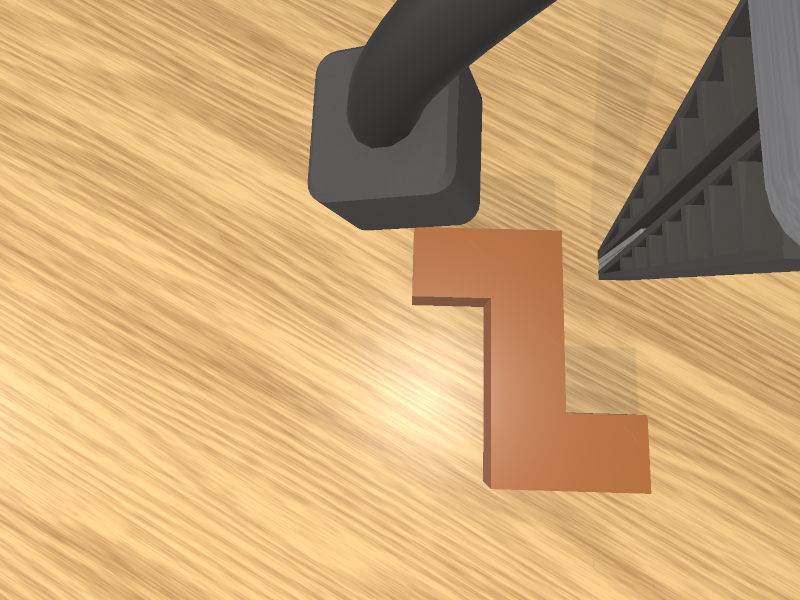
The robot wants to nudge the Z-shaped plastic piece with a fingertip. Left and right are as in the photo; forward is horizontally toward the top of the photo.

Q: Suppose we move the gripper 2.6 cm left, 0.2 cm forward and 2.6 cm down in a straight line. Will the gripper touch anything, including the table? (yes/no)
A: yes
